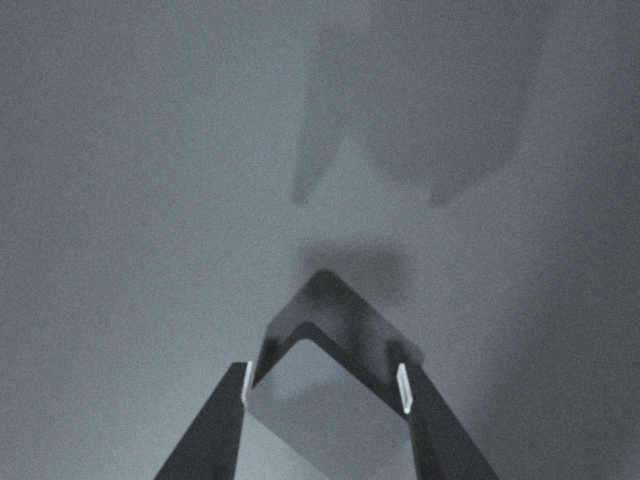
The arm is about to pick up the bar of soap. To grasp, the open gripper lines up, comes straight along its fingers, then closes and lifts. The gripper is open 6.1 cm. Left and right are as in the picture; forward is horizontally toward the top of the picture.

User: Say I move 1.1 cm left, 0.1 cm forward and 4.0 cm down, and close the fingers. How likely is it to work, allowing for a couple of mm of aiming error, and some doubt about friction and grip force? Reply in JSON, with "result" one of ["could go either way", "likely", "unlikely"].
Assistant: {"result": "unlikely"}

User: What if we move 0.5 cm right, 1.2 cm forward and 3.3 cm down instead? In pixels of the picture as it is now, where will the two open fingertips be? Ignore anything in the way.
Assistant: [275, 312] and [393, 314]

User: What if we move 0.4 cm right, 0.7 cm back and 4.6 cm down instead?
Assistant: [276, 336] and [385, 338]

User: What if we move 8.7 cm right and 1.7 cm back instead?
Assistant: [457, 404] and [600, 406]

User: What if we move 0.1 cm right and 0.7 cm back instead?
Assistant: [256, 383] and [400, 385]

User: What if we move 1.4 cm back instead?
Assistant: [254, 398] and [397, 400]

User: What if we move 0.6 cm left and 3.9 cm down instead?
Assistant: [257, 330] and [370, 332]
